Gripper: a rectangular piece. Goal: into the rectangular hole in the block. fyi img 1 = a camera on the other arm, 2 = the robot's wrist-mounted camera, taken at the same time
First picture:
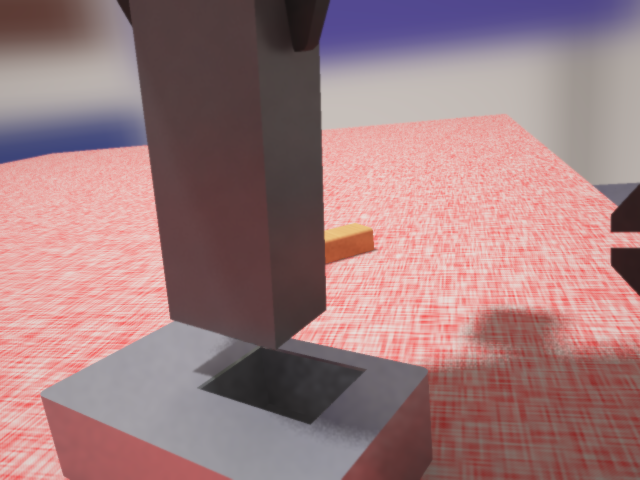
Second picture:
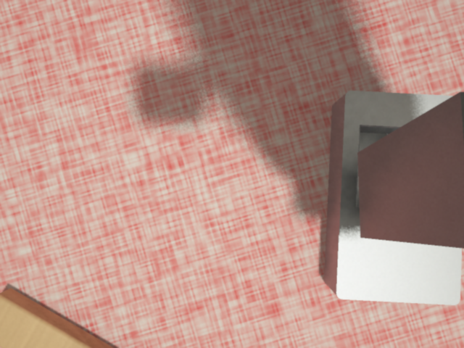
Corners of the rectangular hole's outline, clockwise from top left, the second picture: [360, 126], [417, 129], [413, 209], [357, 206]

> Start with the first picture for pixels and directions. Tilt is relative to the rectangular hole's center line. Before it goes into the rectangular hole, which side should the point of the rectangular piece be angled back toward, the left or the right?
It should be angled back toward the right.

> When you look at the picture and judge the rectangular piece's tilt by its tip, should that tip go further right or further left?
The tip should go further right.
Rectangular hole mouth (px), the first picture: [281, 378]
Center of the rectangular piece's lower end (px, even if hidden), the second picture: [388, 194]

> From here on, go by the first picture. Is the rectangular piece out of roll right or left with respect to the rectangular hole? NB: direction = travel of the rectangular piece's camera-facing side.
Right
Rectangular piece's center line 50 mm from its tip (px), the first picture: [234, 131]

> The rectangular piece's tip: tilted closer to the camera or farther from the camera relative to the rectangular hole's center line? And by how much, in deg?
Farther, 2.9 degrees

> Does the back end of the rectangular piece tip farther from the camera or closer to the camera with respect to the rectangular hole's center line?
Closer
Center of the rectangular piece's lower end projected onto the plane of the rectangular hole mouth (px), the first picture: [256, 362]
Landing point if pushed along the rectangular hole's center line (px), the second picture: [376, 194]
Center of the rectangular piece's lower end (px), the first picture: [249, 317]
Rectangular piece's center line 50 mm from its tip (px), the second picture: [447, 183]

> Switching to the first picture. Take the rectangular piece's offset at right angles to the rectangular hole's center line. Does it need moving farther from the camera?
No.

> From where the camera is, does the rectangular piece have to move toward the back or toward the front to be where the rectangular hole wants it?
front

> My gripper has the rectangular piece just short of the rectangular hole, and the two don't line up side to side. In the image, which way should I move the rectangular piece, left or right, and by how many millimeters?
Right, 6 mm

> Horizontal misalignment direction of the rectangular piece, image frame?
left
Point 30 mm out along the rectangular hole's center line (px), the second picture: [416, 163]
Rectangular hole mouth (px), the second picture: [387, 167]
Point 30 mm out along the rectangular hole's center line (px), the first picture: [266, 270]
